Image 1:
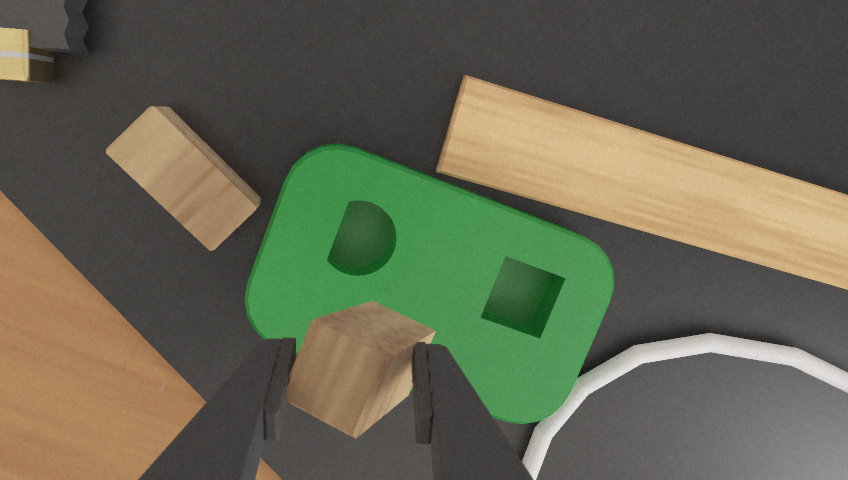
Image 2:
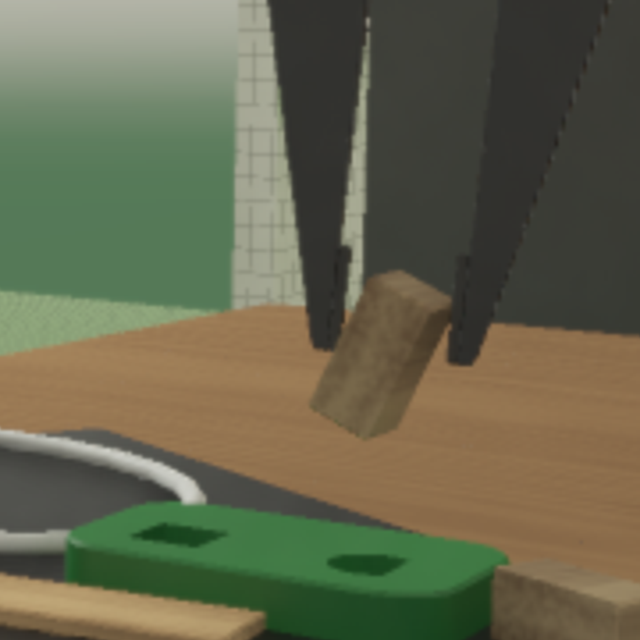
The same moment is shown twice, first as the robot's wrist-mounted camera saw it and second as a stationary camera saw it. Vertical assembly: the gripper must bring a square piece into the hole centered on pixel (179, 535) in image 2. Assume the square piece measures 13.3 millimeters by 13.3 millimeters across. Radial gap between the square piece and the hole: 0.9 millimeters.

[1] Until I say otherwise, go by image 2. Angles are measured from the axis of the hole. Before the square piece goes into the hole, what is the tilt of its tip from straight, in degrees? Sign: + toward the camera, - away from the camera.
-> -11°

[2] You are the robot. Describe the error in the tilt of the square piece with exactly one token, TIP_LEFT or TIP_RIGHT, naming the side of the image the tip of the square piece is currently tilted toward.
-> TIP_LEFT

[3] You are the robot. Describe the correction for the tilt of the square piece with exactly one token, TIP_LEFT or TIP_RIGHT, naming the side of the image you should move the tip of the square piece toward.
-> TIP_RIGHT

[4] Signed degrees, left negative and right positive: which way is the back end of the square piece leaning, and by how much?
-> +22°

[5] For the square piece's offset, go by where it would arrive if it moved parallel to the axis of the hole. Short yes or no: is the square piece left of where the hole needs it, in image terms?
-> No

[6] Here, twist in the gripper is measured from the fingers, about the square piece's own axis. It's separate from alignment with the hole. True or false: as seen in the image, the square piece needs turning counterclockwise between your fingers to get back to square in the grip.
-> True

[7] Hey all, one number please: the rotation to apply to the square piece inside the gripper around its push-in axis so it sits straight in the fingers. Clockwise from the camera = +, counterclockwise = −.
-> -21°
